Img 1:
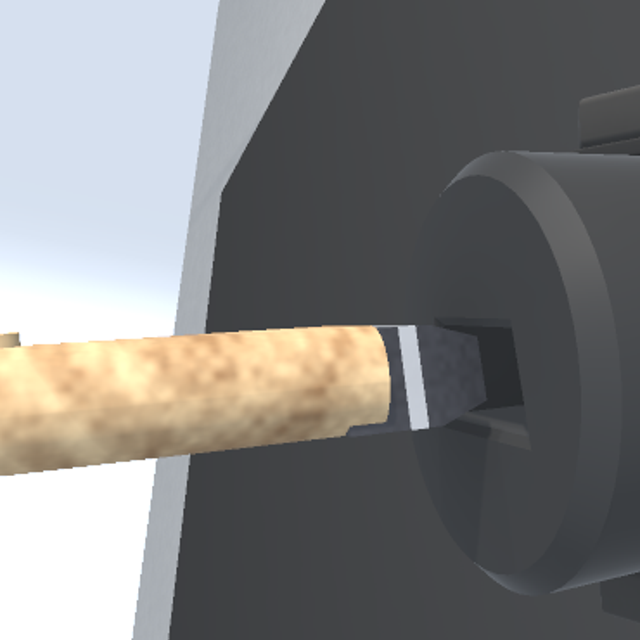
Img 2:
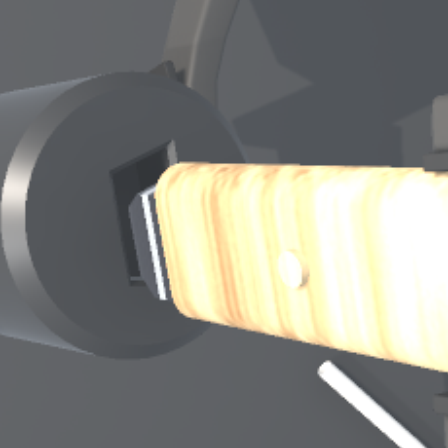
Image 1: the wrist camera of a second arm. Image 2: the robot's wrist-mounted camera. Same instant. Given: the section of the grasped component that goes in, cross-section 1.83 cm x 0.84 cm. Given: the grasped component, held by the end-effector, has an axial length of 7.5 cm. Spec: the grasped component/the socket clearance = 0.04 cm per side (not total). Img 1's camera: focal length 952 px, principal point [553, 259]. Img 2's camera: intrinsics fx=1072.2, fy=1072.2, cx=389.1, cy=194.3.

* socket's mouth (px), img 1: [471, 376]
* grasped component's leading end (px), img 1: [458, 366]
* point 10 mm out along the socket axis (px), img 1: [368, 387]
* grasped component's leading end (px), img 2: [151, 236]
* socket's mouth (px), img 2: [153, 220]
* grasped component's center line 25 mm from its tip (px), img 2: [258, 249]
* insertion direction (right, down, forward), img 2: [-0.68, 0.01, 0.73]
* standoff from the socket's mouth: 0.4 mm
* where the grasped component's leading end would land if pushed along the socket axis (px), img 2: [150, 236]
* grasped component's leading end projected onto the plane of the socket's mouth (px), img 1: [462, 365]
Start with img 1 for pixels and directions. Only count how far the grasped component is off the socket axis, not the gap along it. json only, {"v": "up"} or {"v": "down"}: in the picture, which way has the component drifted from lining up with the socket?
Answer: {"v": "up"}
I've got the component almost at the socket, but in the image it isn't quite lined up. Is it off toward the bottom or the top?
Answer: top
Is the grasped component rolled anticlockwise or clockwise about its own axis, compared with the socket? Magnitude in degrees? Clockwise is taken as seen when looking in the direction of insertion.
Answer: 1° anticlockwise
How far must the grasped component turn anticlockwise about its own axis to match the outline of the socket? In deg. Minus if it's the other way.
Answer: -1
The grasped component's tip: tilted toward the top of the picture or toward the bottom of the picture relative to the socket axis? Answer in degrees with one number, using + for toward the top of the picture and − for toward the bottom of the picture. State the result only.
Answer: 0
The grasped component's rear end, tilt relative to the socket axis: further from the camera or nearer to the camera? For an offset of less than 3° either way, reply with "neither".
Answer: neither
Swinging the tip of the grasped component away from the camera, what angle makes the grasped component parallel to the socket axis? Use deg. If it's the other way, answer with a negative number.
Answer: 2
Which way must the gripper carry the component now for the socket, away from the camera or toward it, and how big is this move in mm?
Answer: Toward the camera, 1.9 mm.
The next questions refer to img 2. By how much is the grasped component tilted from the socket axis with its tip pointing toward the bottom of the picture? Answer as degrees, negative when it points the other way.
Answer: -2
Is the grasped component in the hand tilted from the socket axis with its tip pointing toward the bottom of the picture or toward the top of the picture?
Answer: up
